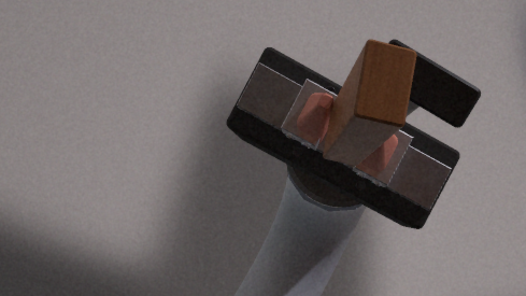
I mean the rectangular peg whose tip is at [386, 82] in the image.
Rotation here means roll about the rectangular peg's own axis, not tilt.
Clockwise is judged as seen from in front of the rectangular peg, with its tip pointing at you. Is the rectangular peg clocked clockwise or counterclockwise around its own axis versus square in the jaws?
counterclockwise
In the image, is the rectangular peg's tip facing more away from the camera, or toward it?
toward
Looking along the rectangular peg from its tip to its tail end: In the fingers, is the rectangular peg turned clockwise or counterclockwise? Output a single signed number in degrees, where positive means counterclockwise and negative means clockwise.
17
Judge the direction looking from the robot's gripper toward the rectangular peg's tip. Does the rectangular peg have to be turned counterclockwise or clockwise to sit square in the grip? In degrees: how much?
counterclockwise, 17°
